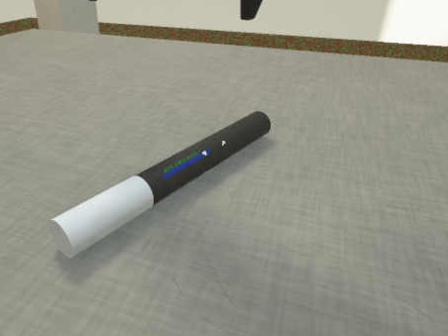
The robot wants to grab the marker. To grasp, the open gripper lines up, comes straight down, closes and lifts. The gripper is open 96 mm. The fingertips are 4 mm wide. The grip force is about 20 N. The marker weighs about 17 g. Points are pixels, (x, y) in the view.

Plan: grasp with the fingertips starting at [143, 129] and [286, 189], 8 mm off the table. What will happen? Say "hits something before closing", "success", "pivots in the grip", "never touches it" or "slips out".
success
